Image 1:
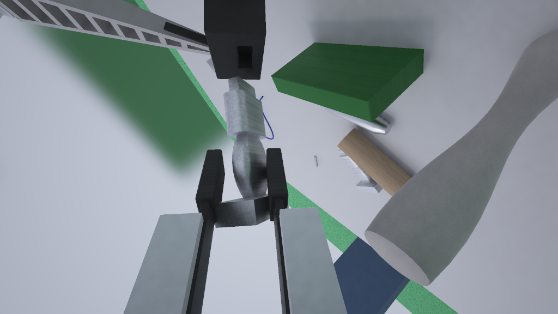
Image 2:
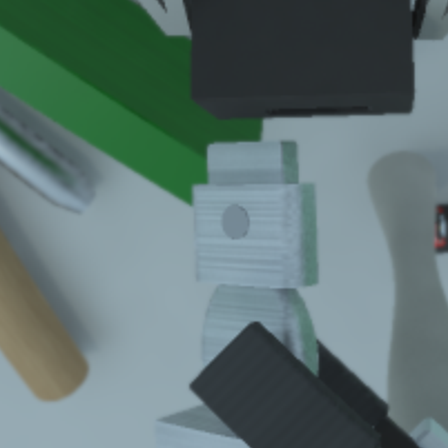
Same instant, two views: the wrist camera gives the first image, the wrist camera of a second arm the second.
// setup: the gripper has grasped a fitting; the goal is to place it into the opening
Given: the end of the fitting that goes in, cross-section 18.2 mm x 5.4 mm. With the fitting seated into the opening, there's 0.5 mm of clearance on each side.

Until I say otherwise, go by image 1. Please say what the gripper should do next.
Swing the fitting's tail end 5° to the left, pivoting on its tip. Roll it 28° clockwise, as seen from its tail end. Shift the fitting 2 mm to the right and 13 mm nearer to the camera. Then slide it straight in.
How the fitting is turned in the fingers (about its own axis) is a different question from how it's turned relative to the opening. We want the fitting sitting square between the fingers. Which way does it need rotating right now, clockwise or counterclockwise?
It needs rotating clockwise, by 26°.
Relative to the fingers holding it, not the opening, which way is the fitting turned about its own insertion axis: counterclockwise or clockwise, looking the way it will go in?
Counterclockwise
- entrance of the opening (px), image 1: (245, 58)
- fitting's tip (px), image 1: (242, 83)
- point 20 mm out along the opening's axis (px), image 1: (246, 101)
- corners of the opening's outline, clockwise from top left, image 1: (237, 46), (253, 47), (252, 69), (238, 68)
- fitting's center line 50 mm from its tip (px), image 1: (253, 183)
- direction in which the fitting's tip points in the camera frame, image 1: [-0.13, -0.99, 0.10]
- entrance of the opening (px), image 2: (318, 111)
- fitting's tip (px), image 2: (251, 142)
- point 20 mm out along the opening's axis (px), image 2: (320, 214)
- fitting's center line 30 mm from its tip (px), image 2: (256, 296)
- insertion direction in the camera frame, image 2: [-0.02, -0.98, 0.20]
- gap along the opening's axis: 6 mm
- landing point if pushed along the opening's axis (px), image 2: (251, 111)
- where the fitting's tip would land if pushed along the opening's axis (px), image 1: (241, 72)
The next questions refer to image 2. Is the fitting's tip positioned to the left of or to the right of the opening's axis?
left
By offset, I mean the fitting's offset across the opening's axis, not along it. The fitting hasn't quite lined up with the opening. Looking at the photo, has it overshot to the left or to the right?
It has overshot to the left.
